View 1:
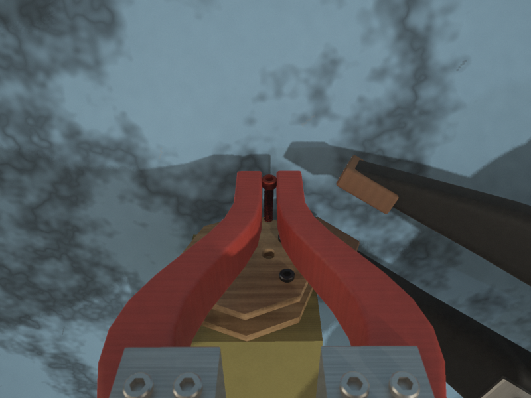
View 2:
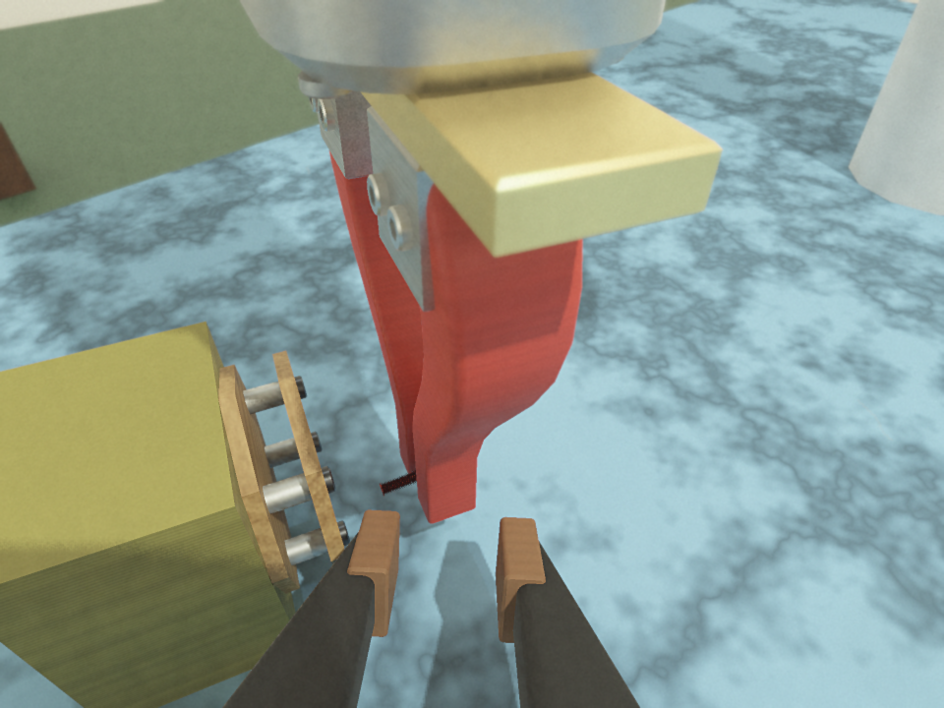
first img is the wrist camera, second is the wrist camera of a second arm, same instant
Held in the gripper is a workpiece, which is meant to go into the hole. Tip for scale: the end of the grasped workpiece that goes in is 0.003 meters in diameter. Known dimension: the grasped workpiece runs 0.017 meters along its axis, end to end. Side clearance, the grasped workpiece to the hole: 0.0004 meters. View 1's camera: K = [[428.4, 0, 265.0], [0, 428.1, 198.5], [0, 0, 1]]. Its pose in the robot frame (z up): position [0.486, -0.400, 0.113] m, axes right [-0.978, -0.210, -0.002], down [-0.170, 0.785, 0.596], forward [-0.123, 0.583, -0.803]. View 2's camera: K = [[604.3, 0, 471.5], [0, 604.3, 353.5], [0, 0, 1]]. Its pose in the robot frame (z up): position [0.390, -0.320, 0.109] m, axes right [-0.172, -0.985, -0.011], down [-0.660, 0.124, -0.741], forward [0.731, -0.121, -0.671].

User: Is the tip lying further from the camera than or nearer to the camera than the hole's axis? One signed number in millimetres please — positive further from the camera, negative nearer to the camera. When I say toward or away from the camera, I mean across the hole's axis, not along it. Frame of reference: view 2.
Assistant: 4.4
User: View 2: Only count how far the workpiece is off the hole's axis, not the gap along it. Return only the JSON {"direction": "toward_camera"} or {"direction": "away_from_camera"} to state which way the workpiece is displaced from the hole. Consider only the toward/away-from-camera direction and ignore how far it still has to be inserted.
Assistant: {"direction": "away_from_camera"}
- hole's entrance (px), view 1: (268, 253)
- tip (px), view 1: (268, 219)
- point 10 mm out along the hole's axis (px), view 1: (268, 231)
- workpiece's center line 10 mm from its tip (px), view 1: (268, 196)
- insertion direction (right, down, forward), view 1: [0.02, 0.80, 0.60]
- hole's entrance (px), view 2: (327, 490)
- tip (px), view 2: (381, 489)
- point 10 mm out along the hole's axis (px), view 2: (376, 474)
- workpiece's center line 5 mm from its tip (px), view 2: (404, 481)
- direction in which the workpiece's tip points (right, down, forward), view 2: [-0.93, 0.32, -0.20]
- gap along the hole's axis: 10.4 mm
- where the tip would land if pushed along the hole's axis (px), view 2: (332, 506)
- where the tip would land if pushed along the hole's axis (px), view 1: (268, 242)
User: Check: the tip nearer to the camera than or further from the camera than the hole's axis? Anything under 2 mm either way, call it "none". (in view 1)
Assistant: further
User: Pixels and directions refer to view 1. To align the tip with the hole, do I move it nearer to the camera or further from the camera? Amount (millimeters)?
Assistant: nearer, 5.5 mm
